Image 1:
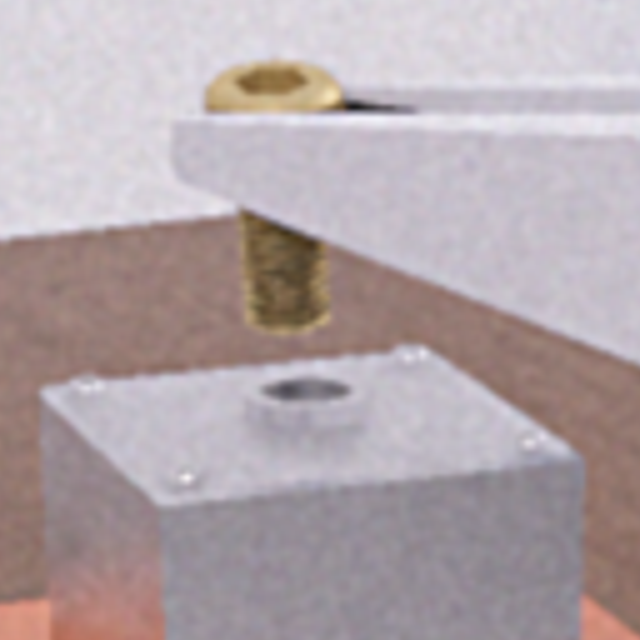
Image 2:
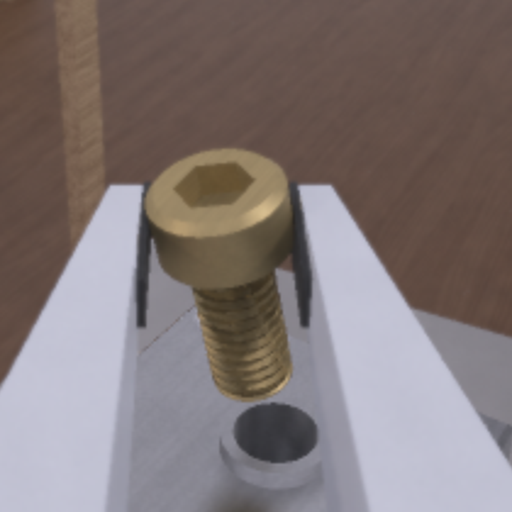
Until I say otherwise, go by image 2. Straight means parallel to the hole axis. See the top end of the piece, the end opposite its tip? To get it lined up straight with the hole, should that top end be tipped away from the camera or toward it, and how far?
Away from the camera, 5 degrees.
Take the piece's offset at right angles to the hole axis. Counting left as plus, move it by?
-3.7 mm
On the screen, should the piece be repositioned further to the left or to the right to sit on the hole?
It should be repositioned further to the right.
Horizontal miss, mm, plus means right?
-3.7 mm
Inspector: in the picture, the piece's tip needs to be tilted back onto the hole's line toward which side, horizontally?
Left
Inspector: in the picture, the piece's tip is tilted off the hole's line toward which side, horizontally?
Right
